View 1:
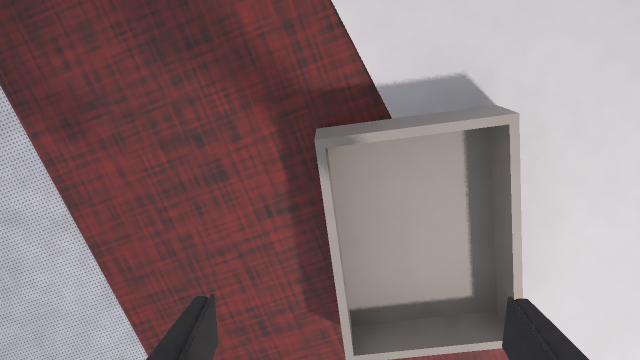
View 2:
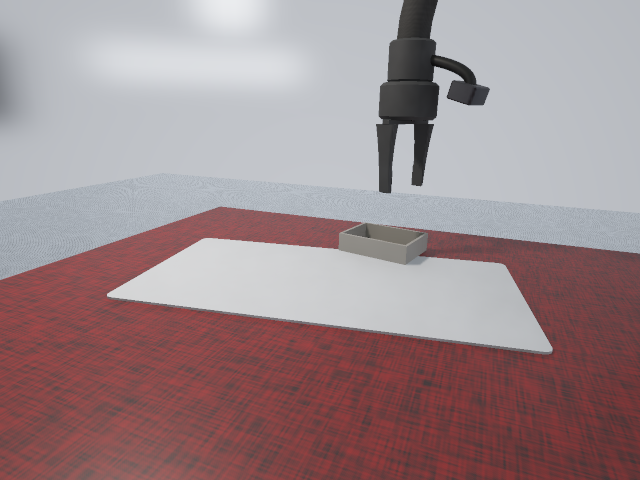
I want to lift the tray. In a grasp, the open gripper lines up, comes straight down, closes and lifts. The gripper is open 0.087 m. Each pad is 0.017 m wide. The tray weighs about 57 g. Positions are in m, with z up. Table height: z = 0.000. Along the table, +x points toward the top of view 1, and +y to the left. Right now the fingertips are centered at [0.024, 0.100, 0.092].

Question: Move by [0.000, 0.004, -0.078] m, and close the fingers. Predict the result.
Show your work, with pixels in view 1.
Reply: Open fingertips: [248, 224] and [435, 225]
Their height above the table: 0.014 m
Way in: clear.
The fingers overlap it by 0.013 m from their tips.
Width at the pads: 0.005 m
Once gripped, the pads press on it head-on.
Weight: about 57 g
Center of mass: [418, 233], 0.041 m horizontally from the middle of where it's gripped
The pads can hold that.
Answer: It's held firmly, and lifts cleanly.

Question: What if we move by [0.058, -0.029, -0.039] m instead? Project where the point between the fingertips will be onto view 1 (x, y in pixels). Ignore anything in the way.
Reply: [441, 110]

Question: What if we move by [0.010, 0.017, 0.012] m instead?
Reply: [299, 313]

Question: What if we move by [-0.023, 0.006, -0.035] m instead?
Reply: [337, 320]

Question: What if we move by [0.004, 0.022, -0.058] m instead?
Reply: [300, 231]
